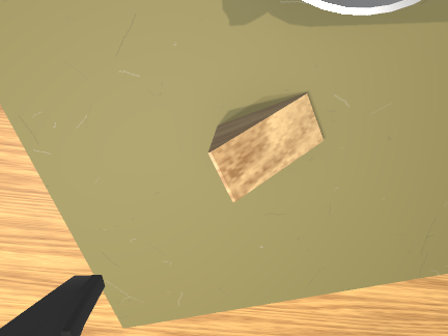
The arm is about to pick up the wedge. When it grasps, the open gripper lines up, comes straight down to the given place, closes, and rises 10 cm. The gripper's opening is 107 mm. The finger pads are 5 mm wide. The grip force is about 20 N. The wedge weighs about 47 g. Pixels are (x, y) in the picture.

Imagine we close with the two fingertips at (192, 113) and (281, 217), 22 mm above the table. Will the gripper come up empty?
No
